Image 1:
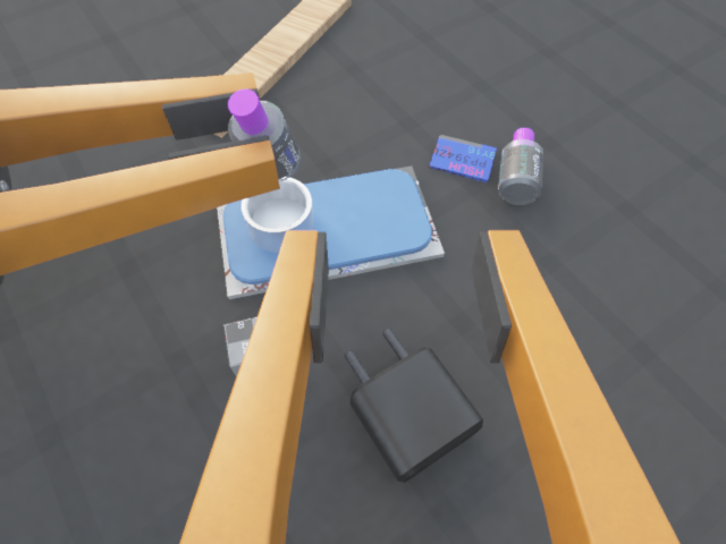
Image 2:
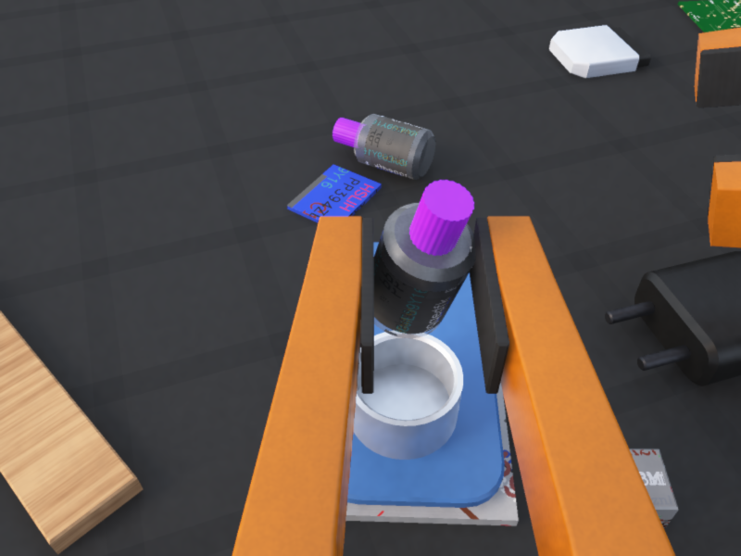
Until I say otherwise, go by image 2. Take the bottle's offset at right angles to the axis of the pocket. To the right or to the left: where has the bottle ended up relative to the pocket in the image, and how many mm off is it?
To the left, 2 mm
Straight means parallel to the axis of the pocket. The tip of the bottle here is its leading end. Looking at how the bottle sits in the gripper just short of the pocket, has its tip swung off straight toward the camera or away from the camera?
Its tip has swung 9.7° away from the camera.
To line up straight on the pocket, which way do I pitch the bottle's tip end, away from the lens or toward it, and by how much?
Toward the lens, 9.7°
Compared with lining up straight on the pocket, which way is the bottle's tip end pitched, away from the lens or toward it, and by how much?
Away from the lens, 9.7°
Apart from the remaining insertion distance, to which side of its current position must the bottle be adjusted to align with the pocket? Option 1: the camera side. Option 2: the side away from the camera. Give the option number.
1
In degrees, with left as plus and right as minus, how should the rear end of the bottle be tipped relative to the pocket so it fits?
+11.5°
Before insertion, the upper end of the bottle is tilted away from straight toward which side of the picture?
Right
